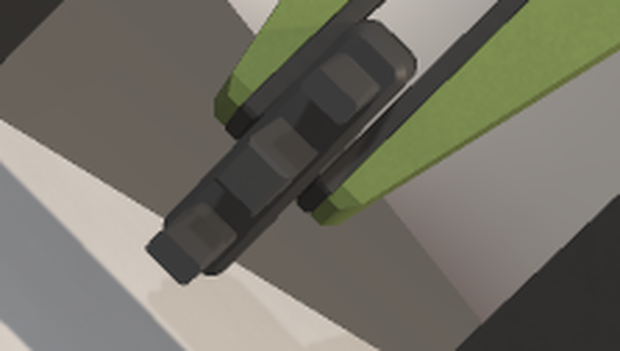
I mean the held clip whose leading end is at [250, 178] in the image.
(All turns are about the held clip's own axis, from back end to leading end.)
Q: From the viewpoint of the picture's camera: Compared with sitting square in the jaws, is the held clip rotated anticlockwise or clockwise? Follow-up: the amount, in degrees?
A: 1.6° anticlockwise
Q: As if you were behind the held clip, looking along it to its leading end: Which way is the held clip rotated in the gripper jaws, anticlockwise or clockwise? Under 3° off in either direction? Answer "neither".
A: neither
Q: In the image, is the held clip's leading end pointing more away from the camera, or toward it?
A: Toward
